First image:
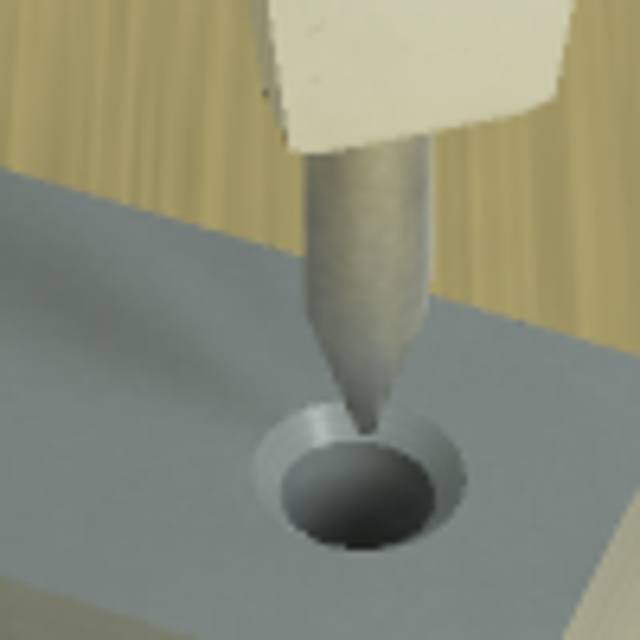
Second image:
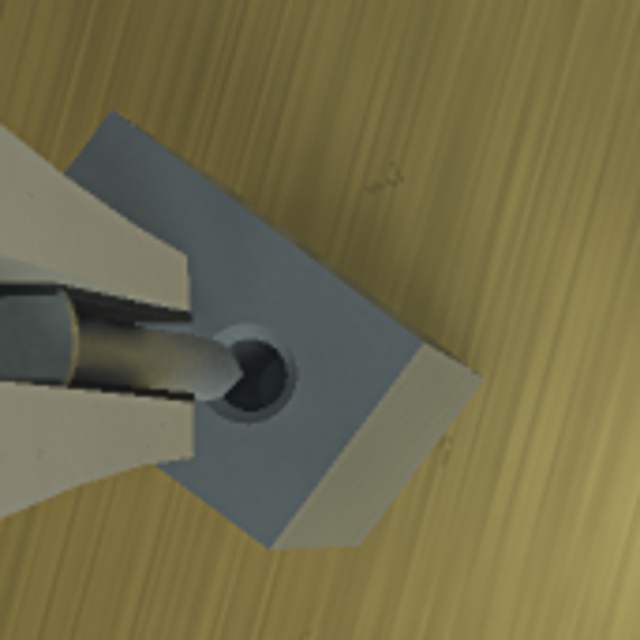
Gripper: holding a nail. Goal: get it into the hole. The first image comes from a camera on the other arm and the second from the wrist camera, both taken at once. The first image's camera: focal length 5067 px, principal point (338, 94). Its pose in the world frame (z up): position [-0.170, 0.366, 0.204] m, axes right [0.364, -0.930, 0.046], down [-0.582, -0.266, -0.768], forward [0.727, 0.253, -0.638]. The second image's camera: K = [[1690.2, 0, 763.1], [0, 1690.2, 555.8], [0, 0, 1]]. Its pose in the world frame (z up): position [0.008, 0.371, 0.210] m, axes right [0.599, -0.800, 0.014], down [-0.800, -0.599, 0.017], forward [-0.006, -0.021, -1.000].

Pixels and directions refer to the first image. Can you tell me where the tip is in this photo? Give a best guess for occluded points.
(365, 429)

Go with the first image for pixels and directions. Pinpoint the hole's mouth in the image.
(359, 474)

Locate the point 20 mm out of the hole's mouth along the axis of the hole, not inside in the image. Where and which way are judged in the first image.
(381, 145)

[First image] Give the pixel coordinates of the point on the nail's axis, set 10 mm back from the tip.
(366, 275)

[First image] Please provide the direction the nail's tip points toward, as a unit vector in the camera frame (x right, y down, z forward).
[0.00, 0.73, 0.68]

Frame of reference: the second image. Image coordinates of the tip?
(238, 373)

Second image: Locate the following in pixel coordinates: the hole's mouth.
(247, 373)

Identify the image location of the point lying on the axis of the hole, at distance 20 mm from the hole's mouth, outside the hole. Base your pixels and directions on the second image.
(180, 353)

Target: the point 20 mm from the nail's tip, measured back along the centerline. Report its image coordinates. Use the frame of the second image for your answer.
(156, 362)

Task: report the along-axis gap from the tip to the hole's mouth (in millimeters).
3.1

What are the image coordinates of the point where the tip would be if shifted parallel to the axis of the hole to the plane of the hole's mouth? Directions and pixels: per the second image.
(247, 376)

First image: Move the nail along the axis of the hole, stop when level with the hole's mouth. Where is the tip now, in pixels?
(362, 477)

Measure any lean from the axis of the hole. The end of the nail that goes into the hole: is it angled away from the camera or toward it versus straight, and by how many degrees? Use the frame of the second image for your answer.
Toward the camera, 2°

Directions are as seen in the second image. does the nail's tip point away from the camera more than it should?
no

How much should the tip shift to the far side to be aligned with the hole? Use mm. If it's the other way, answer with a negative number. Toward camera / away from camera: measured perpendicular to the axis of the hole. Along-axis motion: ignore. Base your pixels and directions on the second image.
0.1
